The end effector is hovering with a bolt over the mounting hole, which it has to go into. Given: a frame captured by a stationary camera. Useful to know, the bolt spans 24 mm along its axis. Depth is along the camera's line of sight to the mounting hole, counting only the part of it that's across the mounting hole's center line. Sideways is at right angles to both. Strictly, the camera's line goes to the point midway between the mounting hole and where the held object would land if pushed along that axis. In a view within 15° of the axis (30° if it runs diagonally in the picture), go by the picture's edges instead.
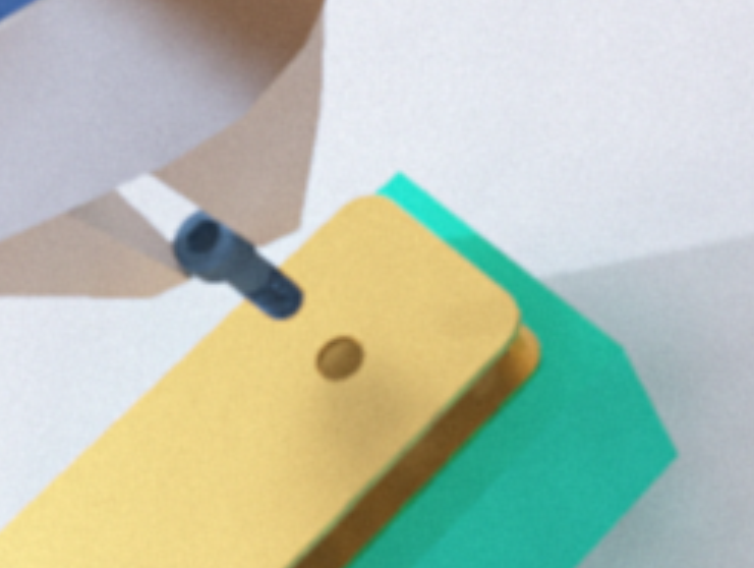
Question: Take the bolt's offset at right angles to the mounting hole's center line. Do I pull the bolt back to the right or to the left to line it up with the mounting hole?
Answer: right
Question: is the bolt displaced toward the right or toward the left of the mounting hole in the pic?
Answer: toward the left
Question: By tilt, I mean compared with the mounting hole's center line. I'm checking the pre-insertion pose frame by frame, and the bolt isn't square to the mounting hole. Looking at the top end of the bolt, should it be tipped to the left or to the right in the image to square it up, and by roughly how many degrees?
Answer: To the right, about 7°
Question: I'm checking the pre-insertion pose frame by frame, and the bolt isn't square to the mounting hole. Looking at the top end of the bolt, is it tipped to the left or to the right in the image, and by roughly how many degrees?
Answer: To the left, about 7°
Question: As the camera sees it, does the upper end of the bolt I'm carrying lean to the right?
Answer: No
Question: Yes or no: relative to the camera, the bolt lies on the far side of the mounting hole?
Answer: Yes
